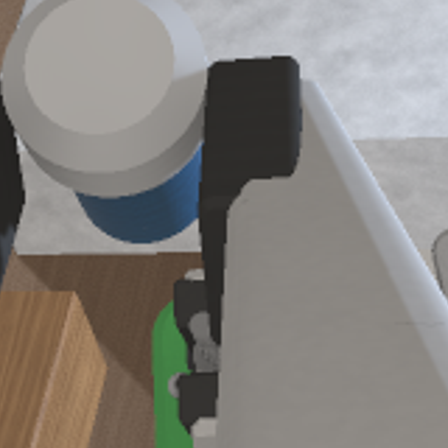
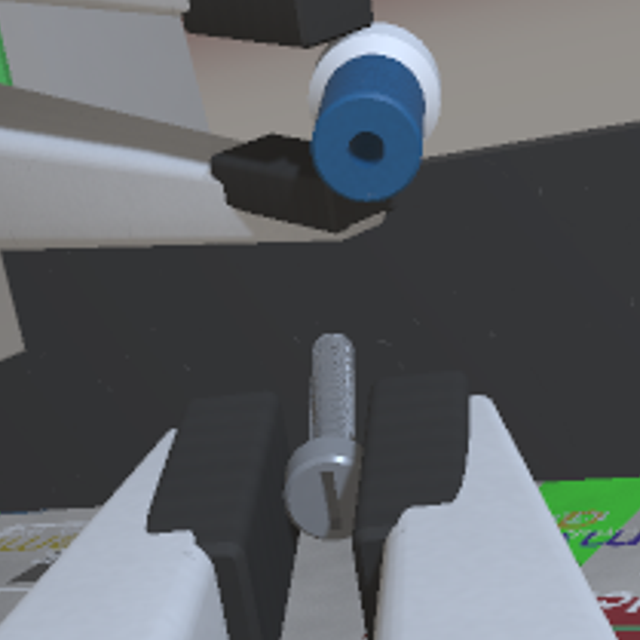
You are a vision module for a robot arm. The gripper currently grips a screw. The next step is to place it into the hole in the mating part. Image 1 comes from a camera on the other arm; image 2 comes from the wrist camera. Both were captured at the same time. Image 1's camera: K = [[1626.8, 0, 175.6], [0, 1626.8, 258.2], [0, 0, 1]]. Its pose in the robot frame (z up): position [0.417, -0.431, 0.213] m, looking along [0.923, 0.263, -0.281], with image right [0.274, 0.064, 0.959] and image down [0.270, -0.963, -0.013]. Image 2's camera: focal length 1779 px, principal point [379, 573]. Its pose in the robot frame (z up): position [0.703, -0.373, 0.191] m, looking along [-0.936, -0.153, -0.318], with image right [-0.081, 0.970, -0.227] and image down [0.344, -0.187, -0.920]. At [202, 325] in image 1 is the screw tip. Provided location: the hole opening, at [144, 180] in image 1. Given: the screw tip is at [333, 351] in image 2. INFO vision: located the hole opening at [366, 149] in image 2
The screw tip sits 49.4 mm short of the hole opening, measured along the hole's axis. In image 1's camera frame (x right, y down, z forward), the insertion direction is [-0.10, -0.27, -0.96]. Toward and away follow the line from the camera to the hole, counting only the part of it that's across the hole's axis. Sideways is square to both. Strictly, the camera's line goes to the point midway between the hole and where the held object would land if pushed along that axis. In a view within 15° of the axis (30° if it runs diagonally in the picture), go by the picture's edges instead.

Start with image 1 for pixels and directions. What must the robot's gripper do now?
Swing the screw's tail end 3 deg nearer to the camera, pivoting on its tip. Then push it straight in.
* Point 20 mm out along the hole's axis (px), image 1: [171, 250]
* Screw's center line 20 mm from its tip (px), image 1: [216, 353]
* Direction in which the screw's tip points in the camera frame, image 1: [-0.10, -0.21, -0.97]
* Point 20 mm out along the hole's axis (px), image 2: [355, 218]
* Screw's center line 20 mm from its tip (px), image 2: [331, 478]
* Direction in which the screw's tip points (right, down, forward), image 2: [-0.02, -0.49, 0.87]
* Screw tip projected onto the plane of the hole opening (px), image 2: [366, 147]
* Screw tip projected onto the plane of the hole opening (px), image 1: [147, 180]
